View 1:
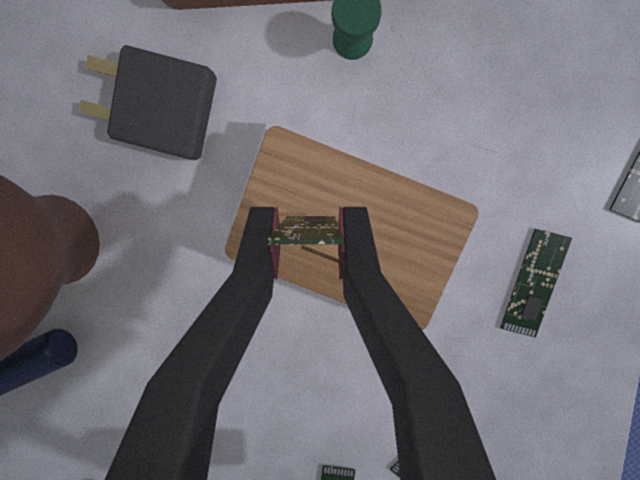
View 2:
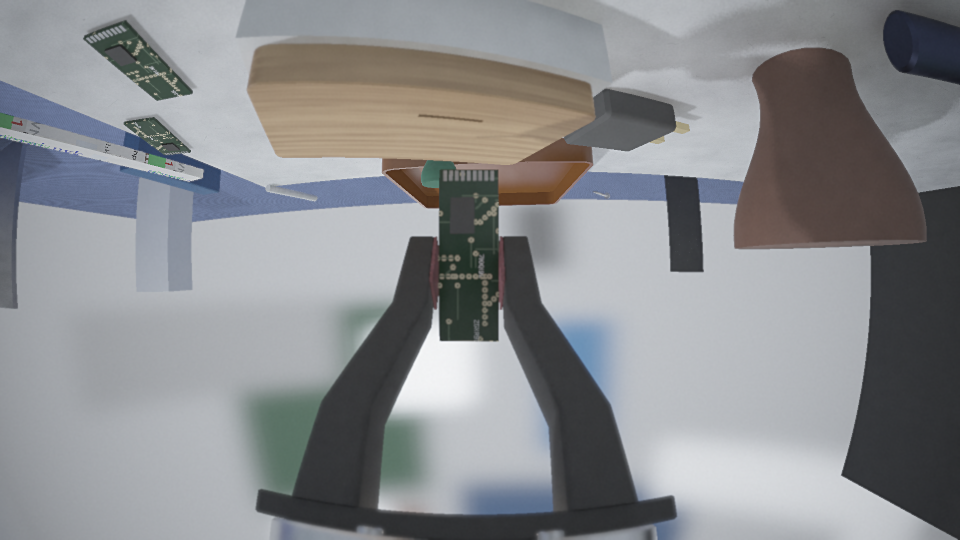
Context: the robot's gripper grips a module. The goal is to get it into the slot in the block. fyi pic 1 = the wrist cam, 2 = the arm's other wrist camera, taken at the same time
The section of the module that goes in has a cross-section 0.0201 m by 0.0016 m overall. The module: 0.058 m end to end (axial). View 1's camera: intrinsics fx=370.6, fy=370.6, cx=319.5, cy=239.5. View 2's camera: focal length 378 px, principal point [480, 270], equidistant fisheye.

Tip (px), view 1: [310, 217]
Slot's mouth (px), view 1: [322, 254]
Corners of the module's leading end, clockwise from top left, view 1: [286, 215], [334, 215], [334, 219], [287, 219]
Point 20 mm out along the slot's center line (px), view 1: [320, 264]
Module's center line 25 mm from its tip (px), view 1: [309, 225]
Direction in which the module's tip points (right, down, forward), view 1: [0.00, -0.17, 0.99]
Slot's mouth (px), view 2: [451, 118]
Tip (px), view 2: [468, 169]
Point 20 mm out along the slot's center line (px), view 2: [452, 181]
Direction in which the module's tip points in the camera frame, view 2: [0.00, -1.00, 0.01]
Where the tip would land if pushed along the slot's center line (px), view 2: [467, 137]
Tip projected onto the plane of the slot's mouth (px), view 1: [312, 215]

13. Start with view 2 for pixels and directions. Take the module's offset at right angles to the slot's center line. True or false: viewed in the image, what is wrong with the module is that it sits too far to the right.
True

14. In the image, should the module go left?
Yes

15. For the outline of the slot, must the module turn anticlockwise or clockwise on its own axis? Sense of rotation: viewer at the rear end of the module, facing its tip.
Clockwise

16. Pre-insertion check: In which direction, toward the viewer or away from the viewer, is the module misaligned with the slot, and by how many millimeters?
Away from the viewer, 18.0 mm

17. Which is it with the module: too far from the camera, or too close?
Too far from the camera, 18.0 mm.

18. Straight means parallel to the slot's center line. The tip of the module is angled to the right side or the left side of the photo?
It is angled to the right side.

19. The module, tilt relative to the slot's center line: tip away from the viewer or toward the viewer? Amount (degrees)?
1° away

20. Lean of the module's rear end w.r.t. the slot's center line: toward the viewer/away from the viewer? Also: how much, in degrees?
1° toward

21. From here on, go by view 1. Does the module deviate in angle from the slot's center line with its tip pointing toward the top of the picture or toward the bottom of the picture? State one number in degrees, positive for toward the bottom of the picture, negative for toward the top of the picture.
-1

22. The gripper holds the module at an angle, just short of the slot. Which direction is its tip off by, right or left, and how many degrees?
Left, 2 degrees

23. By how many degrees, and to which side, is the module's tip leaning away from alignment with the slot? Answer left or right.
2 degrees, left
